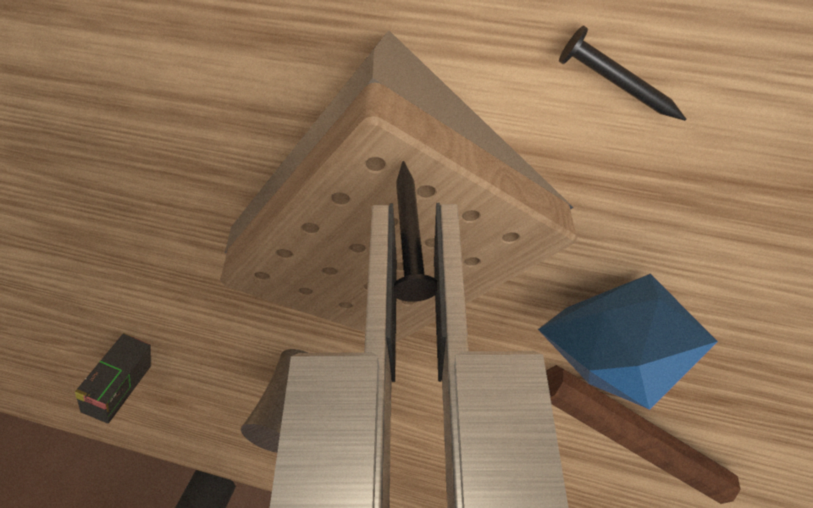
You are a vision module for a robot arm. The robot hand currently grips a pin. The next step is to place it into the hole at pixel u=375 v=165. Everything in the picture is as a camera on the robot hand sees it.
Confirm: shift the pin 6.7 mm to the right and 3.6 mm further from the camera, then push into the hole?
No. That move goes the wrong way. Tilt the pin's rear end 4.4° to the left, pivoting on its tip. Move the pin 6.7 mm to the left and 3.6 mm further from the camera. Then slide it straight in.
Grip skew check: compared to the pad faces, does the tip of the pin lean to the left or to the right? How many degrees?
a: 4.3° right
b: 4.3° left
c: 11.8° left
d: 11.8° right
b
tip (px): (403, 161)
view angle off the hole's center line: 45.2°
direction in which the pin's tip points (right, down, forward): [-0.07, -0.83, 0.55]
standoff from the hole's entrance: 2.1 mm
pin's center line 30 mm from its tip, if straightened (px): (402, 266)
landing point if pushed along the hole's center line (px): (403, 155)
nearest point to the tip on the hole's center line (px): (375, 171)
